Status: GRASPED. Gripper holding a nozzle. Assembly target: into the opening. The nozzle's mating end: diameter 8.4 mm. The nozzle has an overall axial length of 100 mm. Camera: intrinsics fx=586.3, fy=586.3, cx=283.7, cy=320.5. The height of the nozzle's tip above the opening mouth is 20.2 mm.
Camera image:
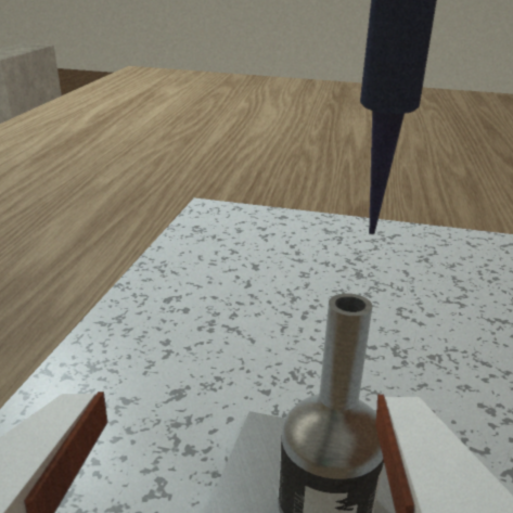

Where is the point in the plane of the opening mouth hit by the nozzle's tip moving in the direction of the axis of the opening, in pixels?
(363, 295)
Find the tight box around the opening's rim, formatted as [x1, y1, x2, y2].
[335, 296, 366, 312]
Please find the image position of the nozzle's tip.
(371, 233)
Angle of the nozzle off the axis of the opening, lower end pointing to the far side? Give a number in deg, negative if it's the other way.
0
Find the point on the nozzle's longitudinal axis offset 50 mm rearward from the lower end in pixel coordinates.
(398, 38)
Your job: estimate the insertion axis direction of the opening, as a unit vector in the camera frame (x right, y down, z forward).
[-0.05, 0.84, 0.53]
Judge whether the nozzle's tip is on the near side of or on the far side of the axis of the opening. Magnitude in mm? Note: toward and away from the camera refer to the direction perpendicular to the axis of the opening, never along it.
far side, 6.1 mm
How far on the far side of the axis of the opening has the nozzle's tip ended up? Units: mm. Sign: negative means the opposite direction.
6.1
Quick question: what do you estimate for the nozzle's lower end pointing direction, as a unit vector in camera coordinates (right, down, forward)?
[-0.05, 0.84, 0.53]
